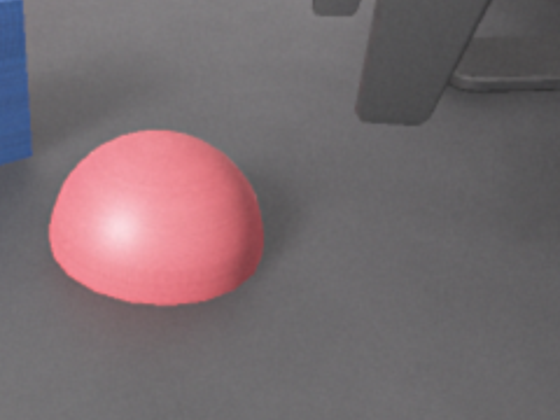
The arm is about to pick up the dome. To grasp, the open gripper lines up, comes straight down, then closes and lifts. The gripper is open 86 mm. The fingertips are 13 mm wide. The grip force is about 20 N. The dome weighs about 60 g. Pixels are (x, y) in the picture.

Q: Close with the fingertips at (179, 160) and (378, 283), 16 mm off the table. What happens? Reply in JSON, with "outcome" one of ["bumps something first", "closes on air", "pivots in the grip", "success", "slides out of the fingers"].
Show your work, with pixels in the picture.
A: Way in: a finger hits the dome at (169, 140).
Answer: {"outcome": "bumps something first"}
